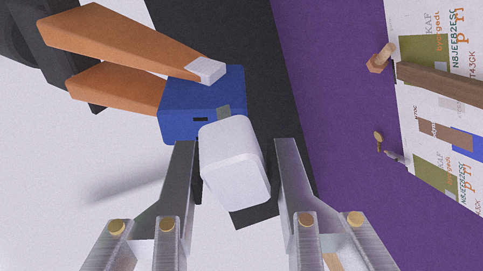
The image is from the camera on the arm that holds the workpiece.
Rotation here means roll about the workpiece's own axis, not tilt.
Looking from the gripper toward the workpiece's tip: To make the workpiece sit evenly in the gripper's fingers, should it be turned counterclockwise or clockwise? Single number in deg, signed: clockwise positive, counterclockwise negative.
17
